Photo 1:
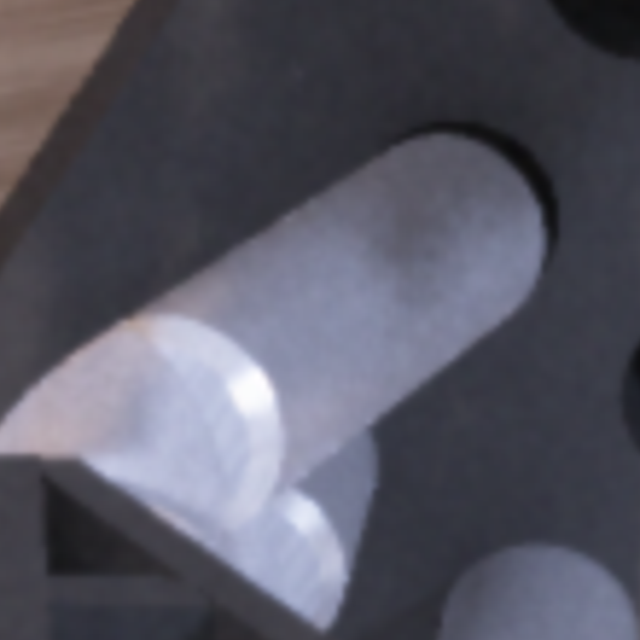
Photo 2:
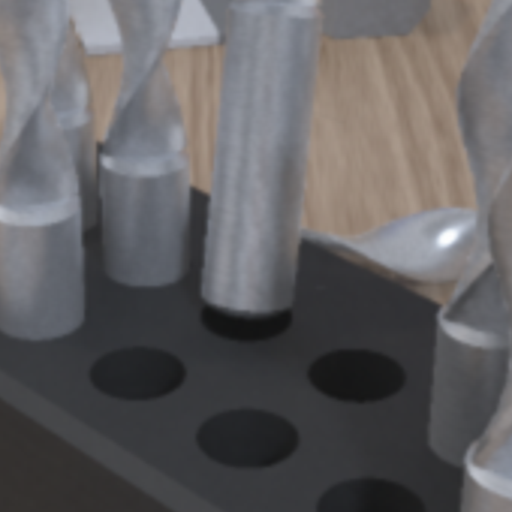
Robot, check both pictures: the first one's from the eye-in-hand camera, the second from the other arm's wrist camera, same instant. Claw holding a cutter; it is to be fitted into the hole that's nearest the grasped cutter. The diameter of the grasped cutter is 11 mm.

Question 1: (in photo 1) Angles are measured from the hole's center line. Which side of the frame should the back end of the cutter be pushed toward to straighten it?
Right
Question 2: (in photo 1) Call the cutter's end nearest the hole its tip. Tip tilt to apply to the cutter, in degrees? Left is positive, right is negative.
+16°
